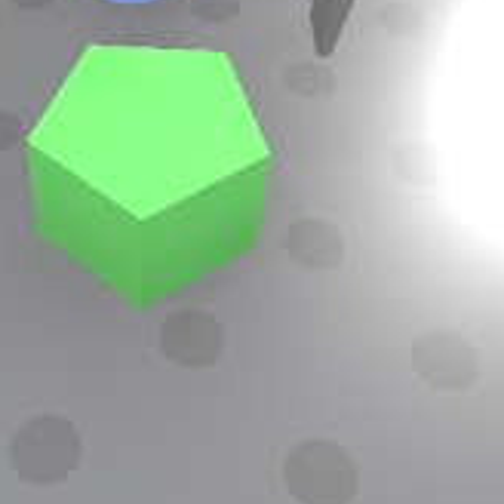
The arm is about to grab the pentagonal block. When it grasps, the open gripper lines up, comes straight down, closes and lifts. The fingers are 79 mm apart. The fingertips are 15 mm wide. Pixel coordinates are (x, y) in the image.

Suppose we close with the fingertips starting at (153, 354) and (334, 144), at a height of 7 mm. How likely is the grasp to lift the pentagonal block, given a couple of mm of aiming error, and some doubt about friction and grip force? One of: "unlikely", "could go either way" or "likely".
could go either way
